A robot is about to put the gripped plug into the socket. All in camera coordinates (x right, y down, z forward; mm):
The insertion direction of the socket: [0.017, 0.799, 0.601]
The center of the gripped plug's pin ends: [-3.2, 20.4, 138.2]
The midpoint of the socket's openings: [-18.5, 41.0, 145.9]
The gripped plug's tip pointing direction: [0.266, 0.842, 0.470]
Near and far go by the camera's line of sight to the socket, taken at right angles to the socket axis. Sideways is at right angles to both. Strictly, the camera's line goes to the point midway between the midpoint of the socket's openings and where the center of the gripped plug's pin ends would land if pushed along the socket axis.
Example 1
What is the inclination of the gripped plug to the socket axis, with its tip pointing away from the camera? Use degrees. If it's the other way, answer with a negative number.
-10
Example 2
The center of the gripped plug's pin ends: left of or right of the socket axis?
right
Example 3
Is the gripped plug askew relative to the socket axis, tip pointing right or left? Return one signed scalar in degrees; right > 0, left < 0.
13
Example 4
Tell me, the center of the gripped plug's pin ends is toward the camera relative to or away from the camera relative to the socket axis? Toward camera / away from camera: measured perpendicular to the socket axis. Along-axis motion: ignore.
away
